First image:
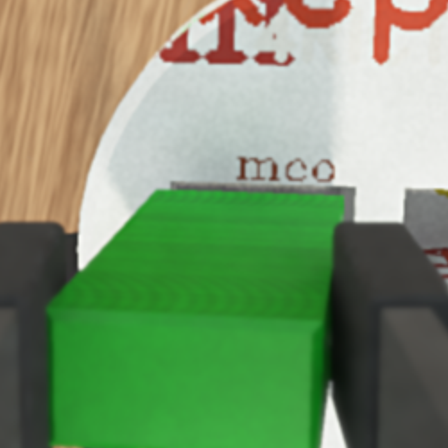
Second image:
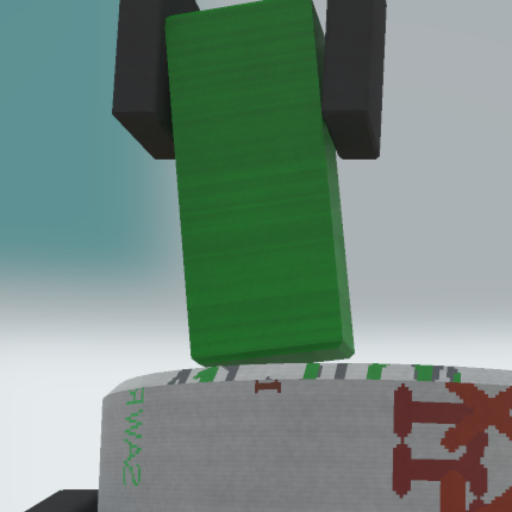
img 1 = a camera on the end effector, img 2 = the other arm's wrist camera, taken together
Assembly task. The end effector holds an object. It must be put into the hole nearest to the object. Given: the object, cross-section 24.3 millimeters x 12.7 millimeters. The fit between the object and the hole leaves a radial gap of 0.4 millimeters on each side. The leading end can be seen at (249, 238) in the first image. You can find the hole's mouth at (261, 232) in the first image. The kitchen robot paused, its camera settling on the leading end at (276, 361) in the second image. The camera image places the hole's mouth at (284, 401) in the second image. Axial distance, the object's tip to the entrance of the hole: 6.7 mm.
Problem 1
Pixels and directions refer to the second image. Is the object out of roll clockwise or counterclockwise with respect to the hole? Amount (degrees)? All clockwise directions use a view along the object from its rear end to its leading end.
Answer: Counterclockwise, 1°

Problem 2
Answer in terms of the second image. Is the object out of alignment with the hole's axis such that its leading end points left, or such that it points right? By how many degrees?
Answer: Right, 6°

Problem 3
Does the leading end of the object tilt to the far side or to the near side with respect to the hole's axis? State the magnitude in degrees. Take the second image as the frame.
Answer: Near side, 1°

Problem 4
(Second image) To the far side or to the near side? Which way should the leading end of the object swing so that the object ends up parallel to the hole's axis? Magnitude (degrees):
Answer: Far side, 1°

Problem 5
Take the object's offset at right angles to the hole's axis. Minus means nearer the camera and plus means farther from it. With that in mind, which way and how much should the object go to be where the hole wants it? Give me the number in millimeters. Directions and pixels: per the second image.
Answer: -1 mm

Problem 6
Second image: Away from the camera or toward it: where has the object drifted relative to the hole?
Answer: Away from it

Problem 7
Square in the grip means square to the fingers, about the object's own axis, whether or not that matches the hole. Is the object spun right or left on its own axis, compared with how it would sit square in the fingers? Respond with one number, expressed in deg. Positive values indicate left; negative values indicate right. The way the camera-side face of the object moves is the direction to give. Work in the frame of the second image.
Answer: 1
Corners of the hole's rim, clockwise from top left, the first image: (170, 181), (356, 186), (352, 283), (168, 278)
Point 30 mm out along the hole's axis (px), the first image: (267, 291)
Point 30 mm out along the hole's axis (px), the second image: (289, 219)
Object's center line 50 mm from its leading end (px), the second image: (250, 67)
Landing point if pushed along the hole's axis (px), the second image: (275, 402)
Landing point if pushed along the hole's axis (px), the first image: (248, 227)

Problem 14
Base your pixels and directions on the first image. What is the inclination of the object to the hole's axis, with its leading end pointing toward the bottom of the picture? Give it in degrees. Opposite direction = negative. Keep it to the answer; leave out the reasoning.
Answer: 0
